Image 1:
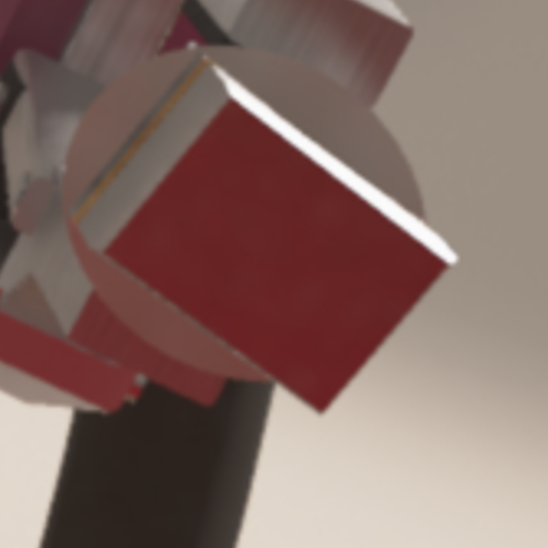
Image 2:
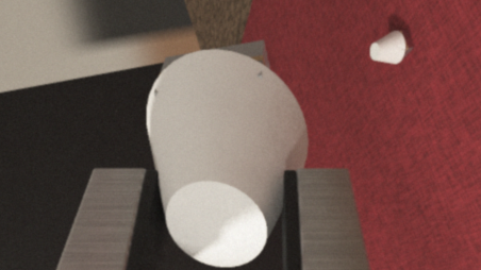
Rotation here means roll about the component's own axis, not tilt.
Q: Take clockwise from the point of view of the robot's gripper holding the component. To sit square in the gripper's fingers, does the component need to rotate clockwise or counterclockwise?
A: clockwise
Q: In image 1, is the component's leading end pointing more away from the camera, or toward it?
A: toward
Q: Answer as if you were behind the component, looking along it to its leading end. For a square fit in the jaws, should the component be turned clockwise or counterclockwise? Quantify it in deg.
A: 12° clockwise
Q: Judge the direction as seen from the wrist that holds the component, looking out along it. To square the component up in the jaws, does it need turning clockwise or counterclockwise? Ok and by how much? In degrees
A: 12° clockwise
